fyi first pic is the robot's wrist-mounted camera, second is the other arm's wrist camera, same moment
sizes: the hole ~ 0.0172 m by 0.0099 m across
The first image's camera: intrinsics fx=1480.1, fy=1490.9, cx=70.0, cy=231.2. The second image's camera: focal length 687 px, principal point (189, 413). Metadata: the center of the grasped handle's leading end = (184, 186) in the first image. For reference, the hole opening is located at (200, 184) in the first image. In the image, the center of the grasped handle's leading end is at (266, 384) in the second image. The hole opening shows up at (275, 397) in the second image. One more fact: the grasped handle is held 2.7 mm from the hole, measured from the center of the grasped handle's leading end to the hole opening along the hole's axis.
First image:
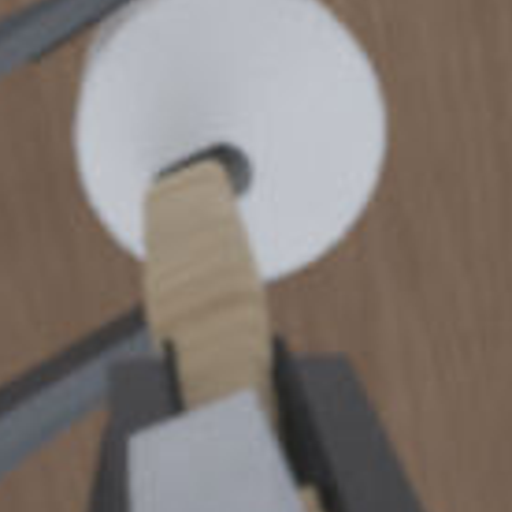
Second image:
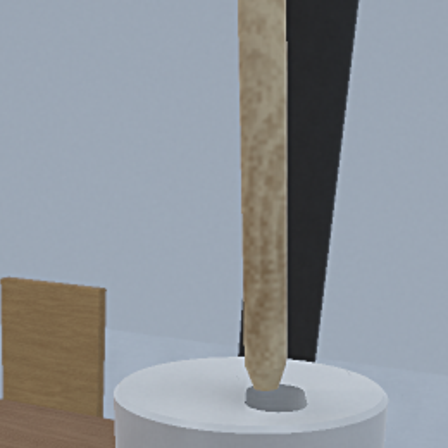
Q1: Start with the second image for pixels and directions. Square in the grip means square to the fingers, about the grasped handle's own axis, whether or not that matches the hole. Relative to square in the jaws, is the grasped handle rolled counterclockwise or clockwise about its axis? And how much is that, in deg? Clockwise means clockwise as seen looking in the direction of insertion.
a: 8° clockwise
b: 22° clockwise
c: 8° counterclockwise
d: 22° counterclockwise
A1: d
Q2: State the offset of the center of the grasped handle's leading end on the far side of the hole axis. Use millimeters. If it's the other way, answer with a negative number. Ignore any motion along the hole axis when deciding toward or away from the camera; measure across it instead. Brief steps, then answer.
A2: The second image: leading end at (266, 384), hole at (275, 397)
The first image: leading end at (184, 186), hole at (200, 184)
Let g be the gap along the axis, d the offset away from the second image's camera, and s the offset to the right in the second image
s ≈ -1.5 mm
In the second image it looks 1.9 mm out along the axis: 0.96 g + 0.27 d = 1.9
In the first image it looks -2.5 mm across the axis (right is positive): 0.98 d + 0.22 s = -2.5
Solving: g = 2.6 mm, d = -2.2 mm
=> -2.2
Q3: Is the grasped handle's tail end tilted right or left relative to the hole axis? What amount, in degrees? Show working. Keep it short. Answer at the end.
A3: Leading end at (266, 384)
30 mm back along its center line: (264, 189)
If it were straight, that would be at (273, 188)
The difference has a component of 9.0 px left
At about 6.77 px/mm, that's 9.0 / 6.77 = 1.3 mm
Its tail end leans asin(1.3 / 30) = 2° that way, so its leading end points right
=> left, 2°
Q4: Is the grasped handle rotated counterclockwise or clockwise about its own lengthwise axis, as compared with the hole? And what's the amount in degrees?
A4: clockwise, 3°
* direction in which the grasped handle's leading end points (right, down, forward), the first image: [0.04, -0.23, 0.97]
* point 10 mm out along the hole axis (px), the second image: (277, 337)
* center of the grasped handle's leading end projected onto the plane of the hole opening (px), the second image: (266, 400)
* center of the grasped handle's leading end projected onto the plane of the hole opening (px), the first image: (183, 182)
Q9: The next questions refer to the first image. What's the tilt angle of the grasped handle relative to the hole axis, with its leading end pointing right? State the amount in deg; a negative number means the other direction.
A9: 0
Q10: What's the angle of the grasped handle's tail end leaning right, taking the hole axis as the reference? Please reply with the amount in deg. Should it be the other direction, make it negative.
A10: 0
